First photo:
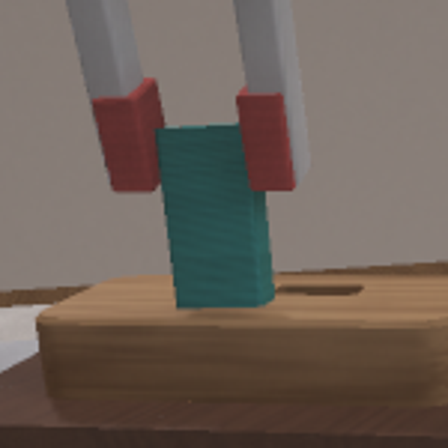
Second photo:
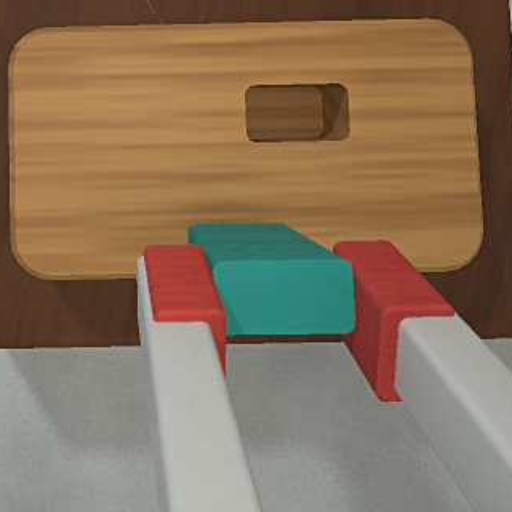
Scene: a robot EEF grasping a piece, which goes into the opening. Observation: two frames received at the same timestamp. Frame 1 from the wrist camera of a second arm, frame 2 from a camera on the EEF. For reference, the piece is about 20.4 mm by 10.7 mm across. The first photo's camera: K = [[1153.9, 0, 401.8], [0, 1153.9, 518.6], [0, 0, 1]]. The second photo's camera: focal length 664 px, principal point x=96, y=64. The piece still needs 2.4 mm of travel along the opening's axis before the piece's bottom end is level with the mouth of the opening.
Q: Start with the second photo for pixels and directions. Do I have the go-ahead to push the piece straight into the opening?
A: No. Move the piece 13.3 mm right and 27.9 mm up in the image. Then push it straight in.
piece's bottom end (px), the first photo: x=226, y=303
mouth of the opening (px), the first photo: x=317, y=289
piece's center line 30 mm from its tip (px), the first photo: x=210, y=163
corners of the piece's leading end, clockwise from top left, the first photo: x=174, y=309, x=191, y=300, x=277, y=297, x=263, y=306
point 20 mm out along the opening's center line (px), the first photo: x=312, y=205
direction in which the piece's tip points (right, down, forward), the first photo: [0.06, 0.93, 0.35]
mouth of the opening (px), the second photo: x=297, y=112
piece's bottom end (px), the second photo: x=238, y=250
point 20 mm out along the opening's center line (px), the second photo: x=330, y=112
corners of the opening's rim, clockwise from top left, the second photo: x=244, y=85, x=347, y=83, x=350, y=140, x=246, y=142
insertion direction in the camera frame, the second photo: [0.01, 0.08, 1.00]
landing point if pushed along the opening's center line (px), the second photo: x=236, y=247
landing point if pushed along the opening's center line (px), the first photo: x=227, y=314
